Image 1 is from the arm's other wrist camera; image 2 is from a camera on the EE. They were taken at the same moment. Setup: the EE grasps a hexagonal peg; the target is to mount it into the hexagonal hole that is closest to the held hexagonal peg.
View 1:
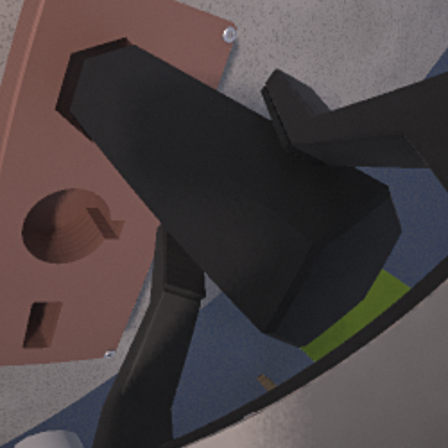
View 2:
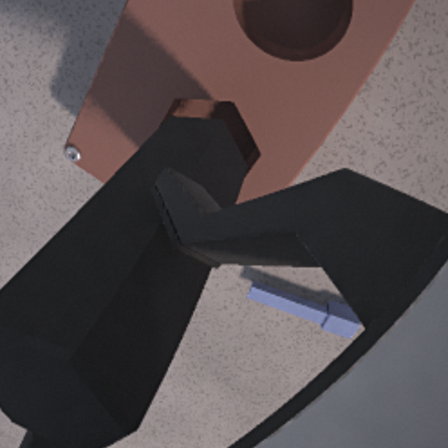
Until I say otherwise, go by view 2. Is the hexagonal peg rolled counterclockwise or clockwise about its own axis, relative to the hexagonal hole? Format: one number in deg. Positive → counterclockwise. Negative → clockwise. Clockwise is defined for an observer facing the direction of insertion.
0
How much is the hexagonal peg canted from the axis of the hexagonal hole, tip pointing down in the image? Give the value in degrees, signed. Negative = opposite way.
0
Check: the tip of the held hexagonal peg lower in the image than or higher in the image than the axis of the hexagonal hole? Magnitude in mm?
Lower, 2 mm
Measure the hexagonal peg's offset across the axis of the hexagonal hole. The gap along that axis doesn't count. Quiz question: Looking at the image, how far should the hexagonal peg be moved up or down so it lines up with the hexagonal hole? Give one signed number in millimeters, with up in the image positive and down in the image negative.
+2 mm
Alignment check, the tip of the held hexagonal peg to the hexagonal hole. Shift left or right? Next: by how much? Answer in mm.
Right, 1 mm
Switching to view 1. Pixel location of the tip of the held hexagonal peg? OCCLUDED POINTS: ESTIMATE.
(116, 92)
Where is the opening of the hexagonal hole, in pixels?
(108, 91)
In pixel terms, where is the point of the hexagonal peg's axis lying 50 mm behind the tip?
(192, 156)
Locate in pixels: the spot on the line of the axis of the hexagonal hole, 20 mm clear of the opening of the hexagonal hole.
(130, 111)
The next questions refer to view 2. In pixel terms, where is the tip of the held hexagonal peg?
(197, 159)
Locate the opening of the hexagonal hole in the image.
(204, 148)
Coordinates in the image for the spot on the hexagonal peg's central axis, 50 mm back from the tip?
(147, 239)
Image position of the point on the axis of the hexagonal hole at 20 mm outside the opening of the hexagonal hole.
(190, 172)
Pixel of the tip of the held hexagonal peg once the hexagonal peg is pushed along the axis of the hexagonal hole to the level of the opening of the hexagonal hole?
(201, 152)
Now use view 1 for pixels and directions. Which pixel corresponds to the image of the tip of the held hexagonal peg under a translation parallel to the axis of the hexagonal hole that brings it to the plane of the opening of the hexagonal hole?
(110, 86)
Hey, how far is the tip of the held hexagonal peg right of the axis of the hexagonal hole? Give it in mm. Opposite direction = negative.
+1
